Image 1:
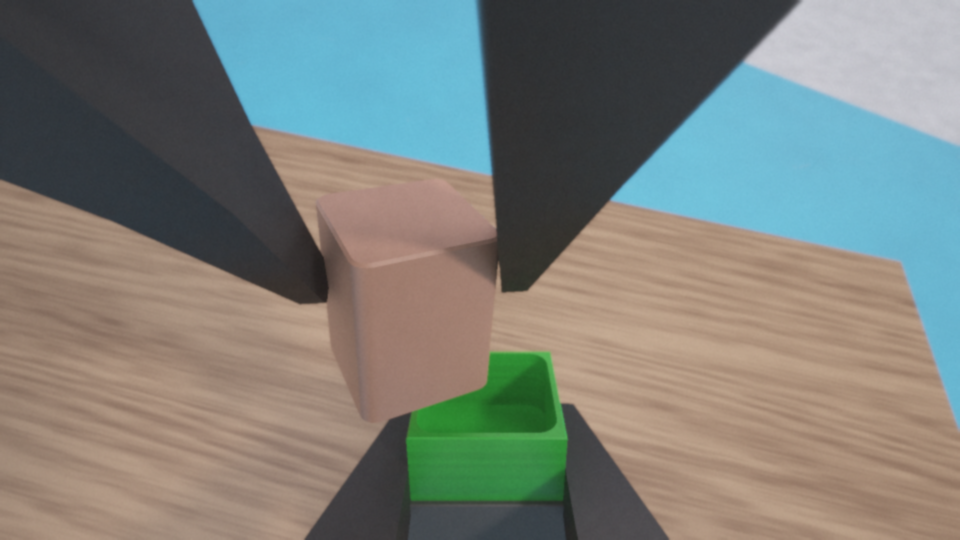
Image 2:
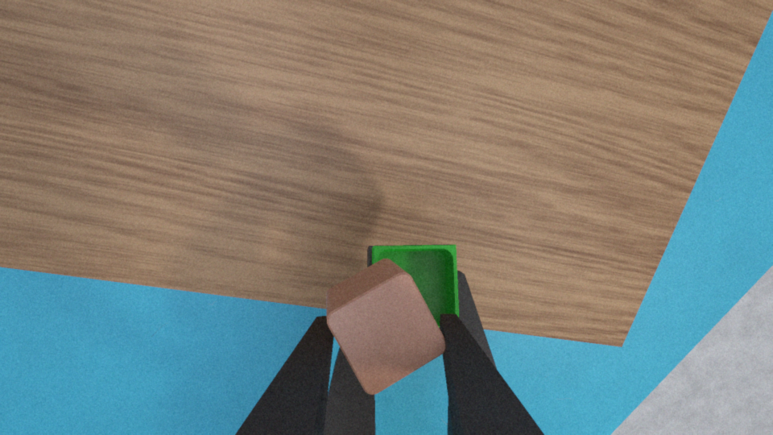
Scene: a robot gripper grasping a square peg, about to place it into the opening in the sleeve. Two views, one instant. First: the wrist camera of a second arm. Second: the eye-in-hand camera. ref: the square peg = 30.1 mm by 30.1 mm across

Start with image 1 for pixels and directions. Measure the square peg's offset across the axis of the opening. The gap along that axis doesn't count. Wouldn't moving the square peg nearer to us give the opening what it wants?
No
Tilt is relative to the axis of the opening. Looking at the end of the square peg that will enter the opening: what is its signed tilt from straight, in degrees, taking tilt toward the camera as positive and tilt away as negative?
-9°
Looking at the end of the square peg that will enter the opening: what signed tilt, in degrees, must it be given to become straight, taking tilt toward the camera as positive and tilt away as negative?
9°
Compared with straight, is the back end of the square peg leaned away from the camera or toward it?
Toward the camera
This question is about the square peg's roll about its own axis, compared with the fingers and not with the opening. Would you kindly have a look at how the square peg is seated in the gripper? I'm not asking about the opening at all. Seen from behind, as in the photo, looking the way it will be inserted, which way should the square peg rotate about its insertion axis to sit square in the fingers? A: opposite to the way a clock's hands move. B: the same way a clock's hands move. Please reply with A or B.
B
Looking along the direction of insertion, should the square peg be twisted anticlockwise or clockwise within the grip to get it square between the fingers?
clockwise
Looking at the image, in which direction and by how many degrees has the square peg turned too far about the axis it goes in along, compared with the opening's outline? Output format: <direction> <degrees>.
counterclockwise 28
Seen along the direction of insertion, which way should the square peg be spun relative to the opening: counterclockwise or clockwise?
It should be spun clockwise.
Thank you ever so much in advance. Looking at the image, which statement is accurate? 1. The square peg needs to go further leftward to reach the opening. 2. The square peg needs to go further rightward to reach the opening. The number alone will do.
2
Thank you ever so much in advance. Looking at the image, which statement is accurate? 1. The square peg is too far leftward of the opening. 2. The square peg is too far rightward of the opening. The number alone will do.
1
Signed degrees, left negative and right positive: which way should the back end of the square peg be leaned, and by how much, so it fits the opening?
-3°
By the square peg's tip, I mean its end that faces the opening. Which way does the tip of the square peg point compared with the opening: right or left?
Left
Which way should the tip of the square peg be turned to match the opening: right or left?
Right
